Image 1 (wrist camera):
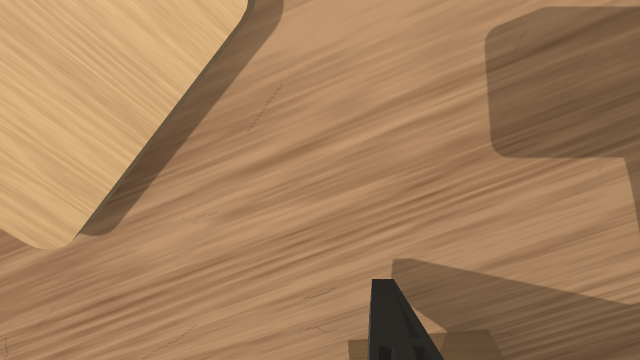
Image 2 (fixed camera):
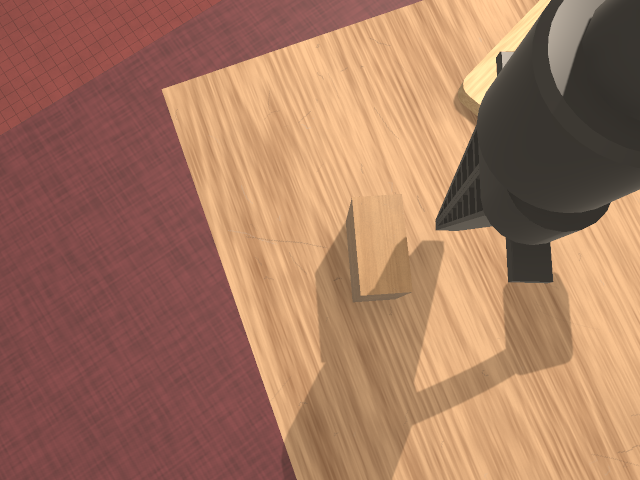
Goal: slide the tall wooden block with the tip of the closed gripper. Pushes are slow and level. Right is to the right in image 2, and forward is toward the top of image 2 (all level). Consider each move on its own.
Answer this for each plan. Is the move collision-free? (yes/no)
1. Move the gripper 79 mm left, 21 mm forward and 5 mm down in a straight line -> no
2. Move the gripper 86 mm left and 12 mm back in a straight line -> no
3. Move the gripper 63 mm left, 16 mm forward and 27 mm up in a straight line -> no
